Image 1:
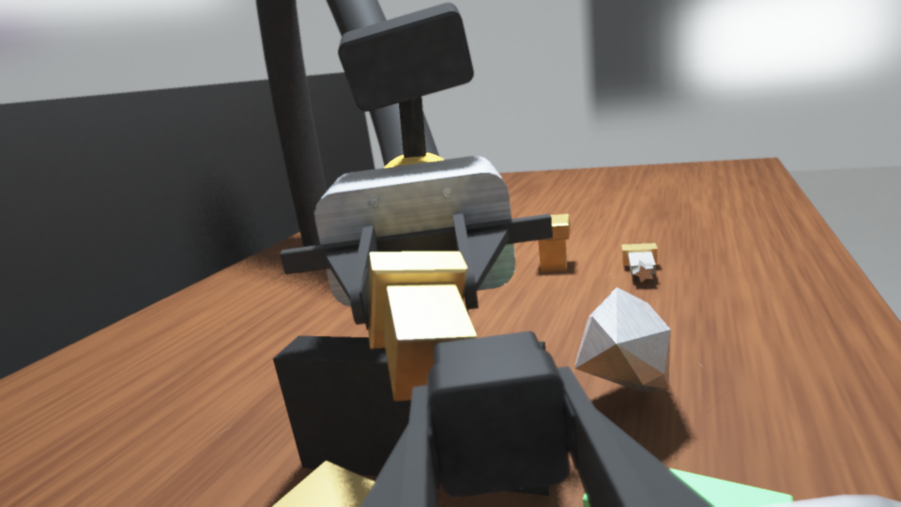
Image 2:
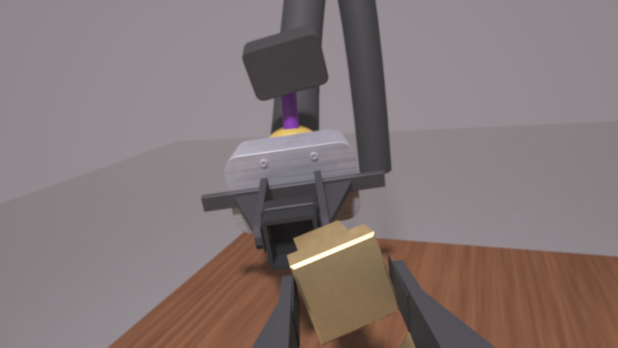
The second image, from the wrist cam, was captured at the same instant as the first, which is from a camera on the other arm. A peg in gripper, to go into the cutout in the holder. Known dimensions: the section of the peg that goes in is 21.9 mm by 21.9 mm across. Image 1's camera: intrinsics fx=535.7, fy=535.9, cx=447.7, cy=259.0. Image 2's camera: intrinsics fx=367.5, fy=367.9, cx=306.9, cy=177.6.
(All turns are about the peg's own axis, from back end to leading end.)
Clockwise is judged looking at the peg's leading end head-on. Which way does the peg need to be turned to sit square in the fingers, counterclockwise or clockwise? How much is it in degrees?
counterclockwise, 12.5°
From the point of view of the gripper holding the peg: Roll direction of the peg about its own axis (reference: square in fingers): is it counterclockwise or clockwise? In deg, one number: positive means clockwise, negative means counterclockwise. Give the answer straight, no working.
-12.5
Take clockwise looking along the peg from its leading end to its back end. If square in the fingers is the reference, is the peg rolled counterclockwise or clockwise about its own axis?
clockwise
